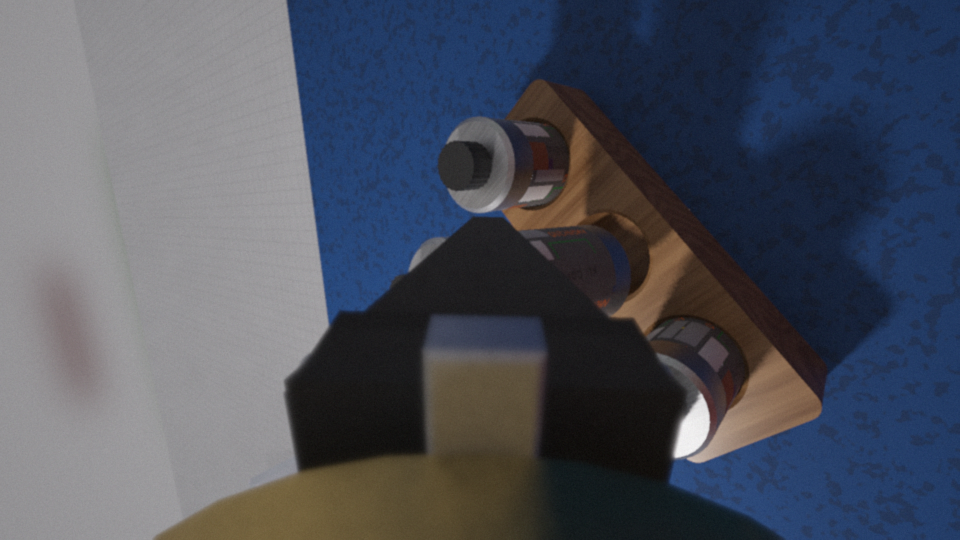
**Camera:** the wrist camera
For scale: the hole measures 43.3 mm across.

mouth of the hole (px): (603, 257)
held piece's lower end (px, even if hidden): (590, 272)
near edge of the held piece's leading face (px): (625, 257)
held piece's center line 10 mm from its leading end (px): (576, 275)
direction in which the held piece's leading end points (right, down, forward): [0.77, -0.12, 0.62]
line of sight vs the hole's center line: 26°
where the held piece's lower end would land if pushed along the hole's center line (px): (613, 263)
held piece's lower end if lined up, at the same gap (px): (580, 266)
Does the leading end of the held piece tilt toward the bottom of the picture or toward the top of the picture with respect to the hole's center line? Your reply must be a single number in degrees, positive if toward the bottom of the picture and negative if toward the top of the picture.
7
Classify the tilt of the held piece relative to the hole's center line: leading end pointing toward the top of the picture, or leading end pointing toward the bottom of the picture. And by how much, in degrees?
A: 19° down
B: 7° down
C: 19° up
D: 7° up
B
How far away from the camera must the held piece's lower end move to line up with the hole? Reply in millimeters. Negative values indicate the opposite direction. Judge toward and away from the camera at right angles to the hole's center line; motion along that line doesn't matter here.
3
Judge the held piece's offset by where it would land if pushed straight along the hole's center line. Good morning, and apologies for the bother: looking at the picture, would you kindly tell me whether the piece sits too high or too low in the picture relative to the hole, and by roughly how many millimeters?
Too low, by 4 mm
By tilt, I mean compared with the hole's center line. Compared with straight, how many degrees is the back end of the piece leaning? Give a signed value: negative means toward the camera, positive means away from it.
+9°
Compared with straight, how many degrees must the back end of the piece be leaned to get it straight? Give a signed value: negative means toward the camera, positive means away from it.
-9°
